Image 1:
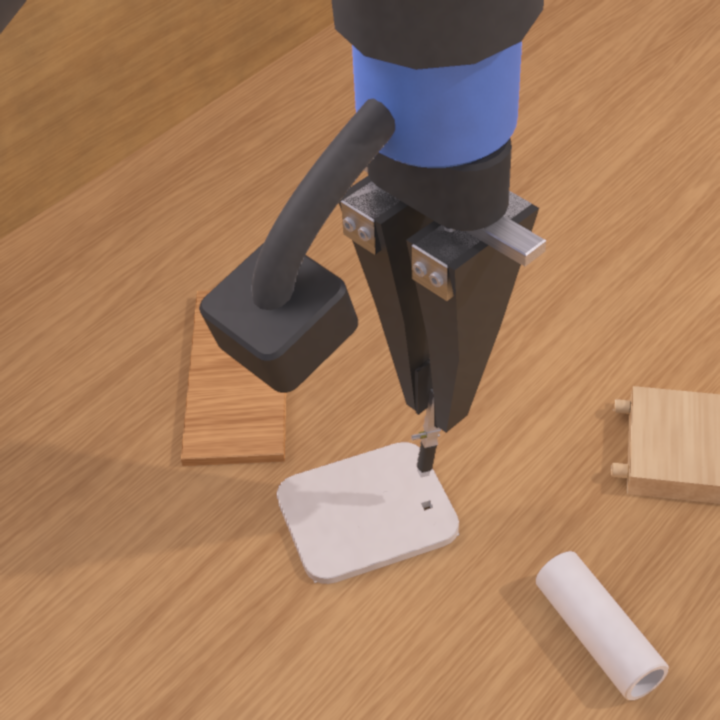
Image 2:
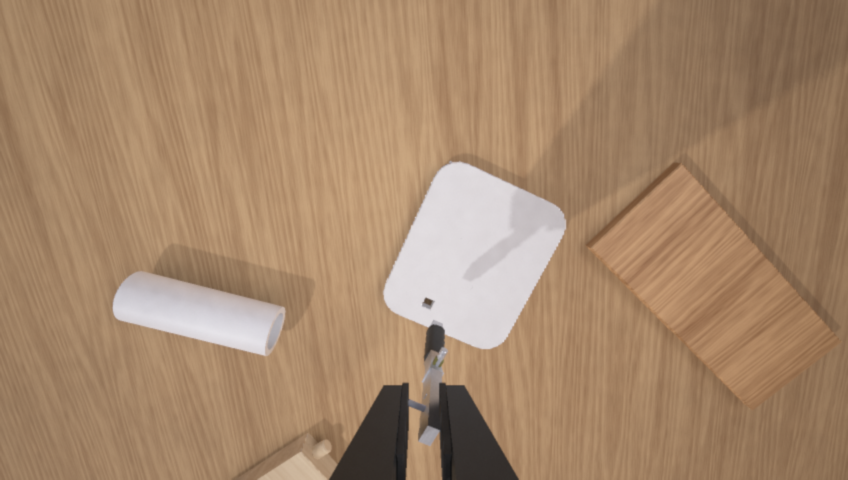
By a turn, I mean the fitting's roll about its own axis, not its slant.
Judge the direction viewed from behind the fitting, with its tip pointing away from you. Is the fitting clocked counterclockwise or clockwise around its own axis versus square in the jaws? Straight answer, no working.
clockwise

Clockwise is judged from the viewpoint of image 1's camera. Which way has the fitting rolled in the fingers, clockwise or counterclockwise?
clockwise

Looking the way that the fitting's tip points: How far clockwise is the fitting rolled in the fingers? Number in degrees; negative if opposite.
24

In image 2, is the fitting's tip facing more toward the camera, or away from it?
away
